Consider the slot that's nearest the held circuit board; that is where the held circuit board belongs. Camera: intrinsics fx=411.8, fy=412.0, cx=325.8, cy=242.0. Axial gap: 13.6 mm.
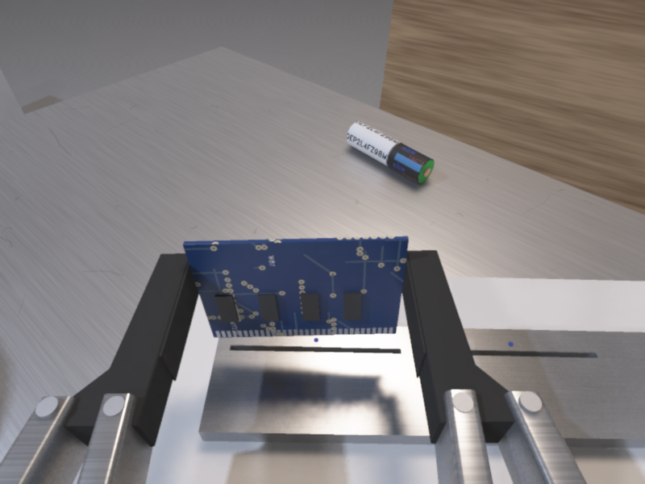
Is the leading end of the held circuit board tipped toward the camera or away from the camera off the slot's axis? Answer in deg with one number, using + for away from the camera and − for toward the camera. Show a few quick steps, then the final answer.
Leading end at [304, 334]
30 mm back along its center line: [298, 276]
If it were straight, that would be at [304, 281]
The difference has a component of 6.1 px away from the camera
At about 2.46 px/mm, that's 6.1 / 2.46 = 2.5 mm
Its upper end leans asin(2.5 / 30) = 5° that way, so its leading end points toward the camera
Answer: -5

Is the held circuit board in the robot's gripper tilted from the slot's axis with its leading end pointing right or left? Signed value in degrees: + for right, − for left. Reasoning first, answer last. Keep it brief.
Leading end at [304, 334]
30 mm back along its center line: [298, 276]
If it were straight, that would be at [304, 281]
The difference has a component of 5.5 px left
At about 3.19 px/mm, that's 5.5 / 3.19 = 1.7 mm
Its upper end leans asin(1.7 / 30) = 3° that way, so its leading end points right
Answer: +3

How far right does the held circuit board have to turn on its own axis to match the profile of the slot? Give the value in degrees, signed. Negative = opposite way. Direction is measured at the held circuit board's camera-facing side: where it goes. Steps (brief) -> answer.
Across its leading end, its midline runs from [217, 336] to [392, 332]
Matched to the slot, that would run from [217, 335] to [392, 333]
So it's rolled about 0°
Answer: 0

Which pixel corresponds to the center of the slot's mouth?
[316, 349]

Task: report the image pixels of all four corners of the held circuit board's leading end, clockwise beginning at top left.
[218, 334], [392, 330], [392, 334], [217, 338]

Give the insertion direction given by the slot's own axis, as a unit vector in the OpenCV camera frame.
[-0.03, 0.71, 0.71]

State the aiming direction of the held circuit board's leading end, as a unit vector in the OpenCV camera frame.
[0.03, 0.76, 0.65]

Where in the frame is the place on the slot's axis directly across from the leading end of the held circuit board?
[316, 330]

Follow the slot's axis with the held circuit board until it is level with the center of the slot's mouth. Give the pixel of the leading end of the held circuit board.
[305, 353]
